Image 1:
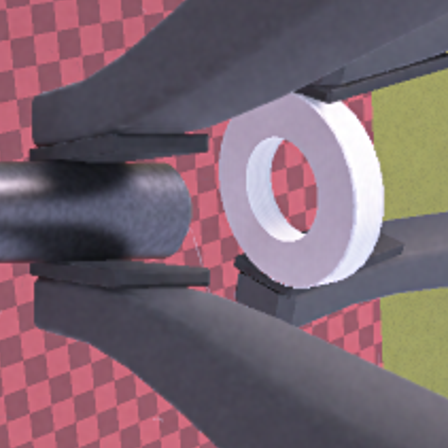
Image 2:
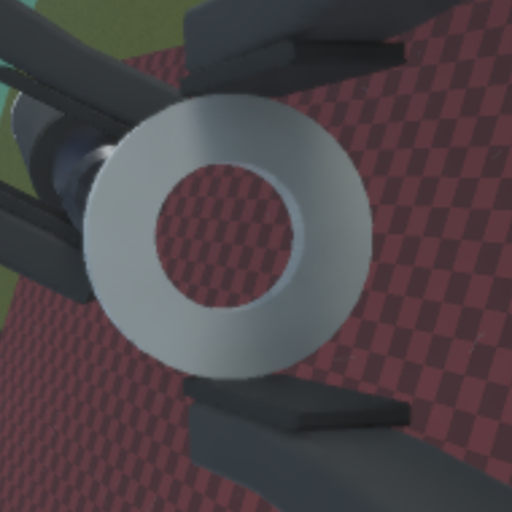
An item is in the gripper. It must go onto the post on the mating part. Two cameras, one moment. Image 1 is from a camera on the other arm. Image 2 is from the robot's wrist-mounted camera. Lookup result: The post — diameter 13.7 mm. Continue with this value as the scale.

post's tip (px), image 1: [167, 210]
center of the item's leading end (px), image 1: [280, 189]
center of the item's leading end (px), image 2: [220, 236]
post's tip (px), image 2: [115, 196]
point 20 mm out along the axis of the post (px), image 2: [134, 219]
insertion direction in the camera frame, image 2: [0.01, -0.17, 0.98]
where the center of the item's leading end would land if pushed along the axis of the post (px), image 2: [182, 203]
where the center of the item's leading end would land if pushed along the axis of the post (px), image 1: [132, 190]
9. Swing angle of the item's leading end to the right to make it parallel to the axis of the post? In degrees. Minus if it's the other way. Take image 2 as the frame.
1
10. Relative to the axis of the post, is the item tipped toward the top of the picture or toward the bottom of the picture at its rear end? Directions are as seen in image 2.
up
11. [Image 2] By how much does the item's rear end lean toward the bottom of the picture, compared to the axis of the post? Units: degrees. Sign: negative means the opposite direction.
-10
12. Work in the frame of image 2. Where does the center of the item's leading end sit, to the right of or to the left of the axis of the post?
right
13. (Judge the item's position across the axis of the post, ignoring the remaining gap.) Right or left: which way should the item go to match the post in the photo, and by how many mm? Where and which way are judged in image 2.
Left, 9.0 mm
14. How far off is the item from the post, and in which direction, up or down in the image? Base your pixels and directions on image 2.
0.9 mm down
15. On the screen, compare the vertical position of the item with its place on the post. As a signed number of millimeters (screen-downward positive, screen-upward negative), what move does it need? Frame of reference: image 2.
-0.9 mm
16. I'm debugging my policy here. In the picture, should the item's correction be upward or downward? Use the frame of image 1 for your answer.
Downward
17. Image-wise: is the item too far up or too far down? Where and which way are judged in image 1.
Too far up
